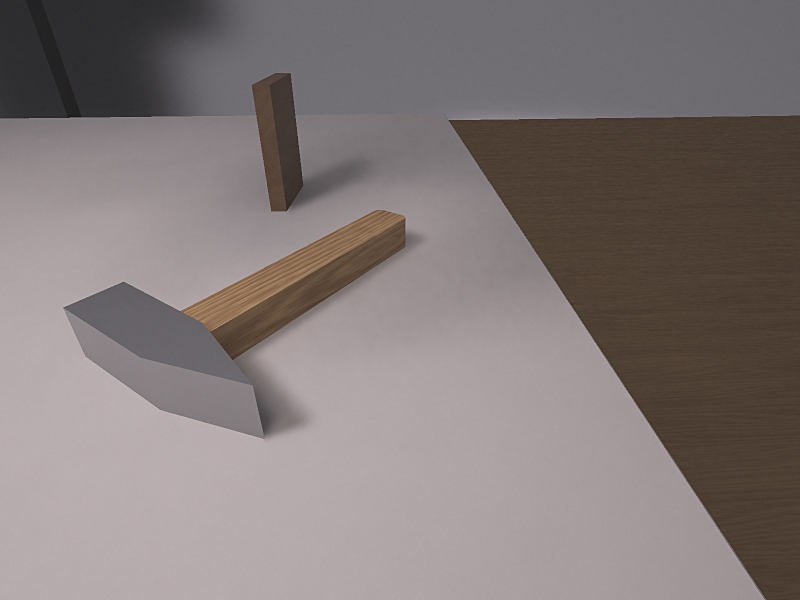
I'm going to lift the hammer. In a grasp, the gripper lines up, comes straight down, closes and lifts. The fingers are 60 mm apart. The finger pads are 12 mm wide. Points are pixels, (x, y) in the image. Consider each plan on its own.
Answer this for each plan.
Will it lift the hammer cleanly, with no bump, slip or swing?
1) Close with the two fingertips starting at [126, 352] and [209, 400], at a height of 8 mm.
No
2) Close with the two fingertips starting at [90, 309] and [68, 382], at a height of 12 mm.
No
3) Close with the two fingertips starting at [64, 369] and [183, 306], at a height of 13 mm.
Yes
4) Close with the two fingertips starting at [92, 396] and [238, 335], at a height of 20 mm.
Yes
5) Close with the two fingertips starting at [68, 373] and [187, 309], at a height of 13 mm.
Yes
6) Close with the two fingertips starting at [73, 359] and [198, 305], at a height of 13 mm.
Yes
